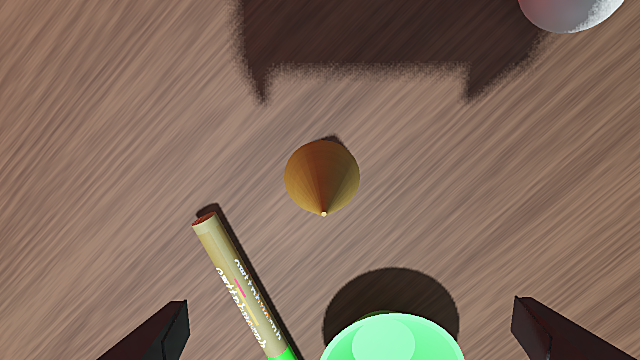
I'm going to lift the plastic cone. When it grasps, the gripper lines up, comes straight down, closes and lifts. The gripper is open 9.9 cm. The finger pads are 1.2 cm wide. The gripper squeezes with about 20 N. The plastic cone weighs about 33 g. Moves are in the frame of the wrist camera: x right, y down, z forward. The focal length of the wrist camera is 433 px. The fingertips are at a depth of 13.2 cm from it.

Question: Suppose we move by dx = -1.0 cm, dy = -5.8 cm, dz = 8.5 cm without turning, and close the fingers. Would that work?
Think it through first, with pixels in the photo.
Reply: Open fingertips: (220, 146) and (417, 145)
Their height above the table: 3.8 cm
Way in: clear.
Between the pads: nothing. They close 1.1 cm to the side of it.
Answer: No.
